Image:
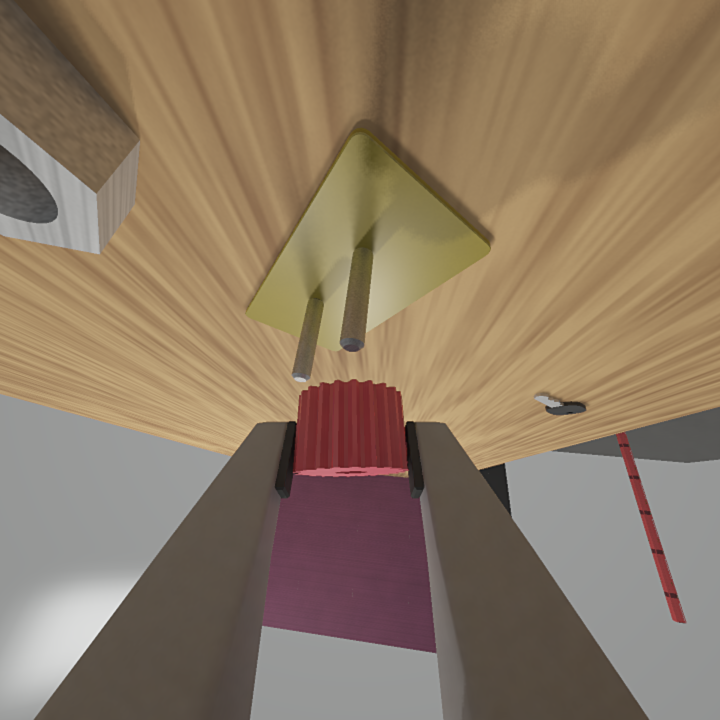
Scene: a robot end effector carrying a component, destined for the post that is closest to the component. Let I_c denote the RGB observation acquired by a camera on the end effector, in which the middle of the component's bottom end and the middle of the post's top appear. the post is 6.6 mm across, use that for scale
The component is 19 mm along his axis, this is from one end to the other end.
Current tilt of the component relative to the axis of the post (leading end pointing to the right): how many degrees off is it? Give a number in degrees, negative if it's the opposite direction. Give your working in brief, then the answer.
Leading end at [350, 398]
10 mm back along its center line: [351, 435]
If it were straight, that would be at [346, 435]
The difference has a component of 4.6 px to the right
At about 3.88 px/mm, that's 4.6 / 3.88 = 1.2 mm
Its back end leans asin(1.2 / 10) = 7° that way, so its leading end points to the left
So: -7
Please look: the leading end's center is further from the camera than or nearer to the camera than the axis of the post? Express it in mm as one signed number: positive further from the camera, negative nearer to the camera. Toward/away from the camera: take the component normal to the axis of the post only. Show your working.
Leading end at [350, 398], post at [351, 348]
Gap along the axis ≈ 10.3 mm
Pushed straight on, it lands at [354, 364]
Its miss has a component of 15.3 px further from the camera
Scale that way ≈ 1.62 px/mm
Offset = 15.3 / 1.62 = 9.4 mm
So: +9.4
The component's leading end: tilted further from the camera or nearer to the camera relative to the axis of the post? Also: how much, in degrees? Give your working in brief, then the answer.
Leading end at [350, 398]
10 mm back along its center line: [351, 435]
If it were straight, that would be at [346, 435]
The difference has a component of 0.1 px nearer to the camera
At about 0.73 px/mm, that's 0.1 / 0.73 = 0.1 mm
Its back end leans asin(0.1 / 10) = 1° that way, so its leading end points further from the camera
So: Further, 1 deg
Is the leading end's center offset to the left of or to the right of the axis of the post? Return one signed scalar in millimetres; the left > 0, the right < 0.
-1.4
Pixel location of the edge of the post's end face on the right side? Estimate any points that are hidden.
[359, 349]
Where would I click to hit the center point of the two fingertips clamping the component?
[351, 426]
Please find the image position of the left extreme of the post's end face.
[343, 347]
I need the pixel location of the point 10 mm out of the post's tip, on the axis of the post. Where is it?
[346, 384]
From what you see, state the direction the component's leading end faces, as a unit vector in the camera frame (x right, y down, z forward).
[-0.02, -0.90, 0.44]
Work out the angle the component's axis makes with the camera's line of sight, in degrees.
72 deg
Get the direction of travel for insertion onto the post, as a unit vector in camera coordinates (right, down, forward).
[0.10, -0.89, 0.44]
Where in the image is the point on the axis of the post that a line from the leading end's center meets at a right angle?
[346, 385]
